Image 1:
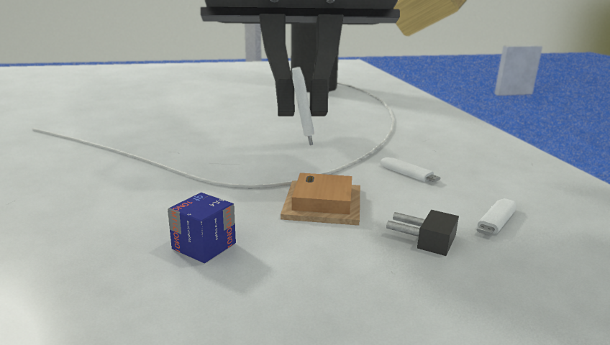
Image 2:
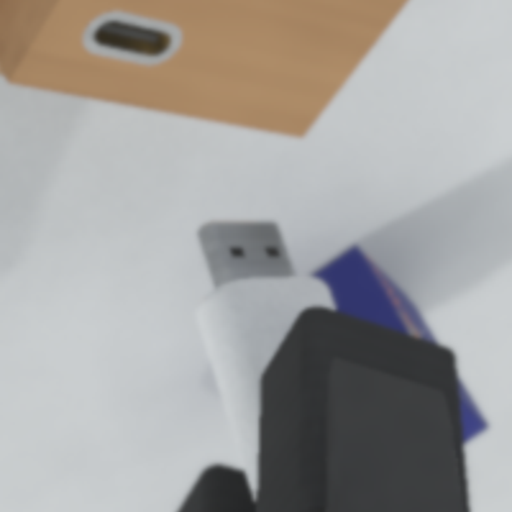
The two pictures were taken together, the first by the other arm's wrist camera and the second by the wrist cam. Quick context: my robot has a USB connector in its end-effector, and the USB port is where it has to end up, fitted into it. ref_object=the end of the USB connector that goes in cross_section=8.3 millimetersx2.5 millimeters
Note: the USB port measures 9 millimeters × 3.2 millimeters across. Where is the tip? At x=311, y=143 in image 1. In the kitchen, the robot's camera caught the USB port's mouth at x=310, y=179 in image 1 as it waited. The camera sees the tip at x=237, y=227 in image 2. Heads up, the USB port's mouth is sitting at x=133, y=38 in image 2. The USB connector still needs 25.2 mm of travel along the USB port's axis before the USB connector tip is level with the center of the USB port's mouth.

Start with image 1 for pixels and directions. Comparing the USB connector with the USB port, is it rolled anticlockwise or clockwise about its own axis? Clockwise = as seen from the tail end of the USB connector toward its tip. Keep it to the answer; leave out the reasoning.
Anticlockwise
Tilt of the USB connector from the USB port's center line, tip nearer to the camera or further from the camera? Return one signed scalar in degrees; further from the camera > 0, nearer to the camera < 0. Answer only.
-1
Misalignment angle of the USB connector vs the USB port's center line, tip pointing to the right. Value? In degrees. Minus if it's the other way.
+12
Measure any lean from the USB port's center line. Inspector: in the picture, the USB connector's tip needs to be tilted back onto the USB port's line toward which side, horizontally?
Left
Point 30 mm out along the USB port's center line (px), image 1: x=311, y=136
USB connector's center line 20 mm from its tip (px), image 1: x=305, y=113
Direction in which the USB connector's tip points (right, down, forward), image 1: [0.19, 0.91, 0.37]
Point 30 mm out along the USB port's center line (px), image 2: x=261, y=267
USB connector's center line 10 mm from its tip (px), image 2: x=271, y=326
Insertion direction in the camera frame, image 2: [-0.43, -0.76, 0.49]
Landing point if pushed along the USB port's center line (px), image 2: x=131, y=38
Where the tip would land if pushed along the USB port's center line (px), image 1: x=310, y=179
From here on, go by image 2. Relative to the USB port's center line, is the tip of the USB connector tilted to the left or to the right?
Right
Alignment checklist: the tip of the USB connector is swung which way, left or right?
right
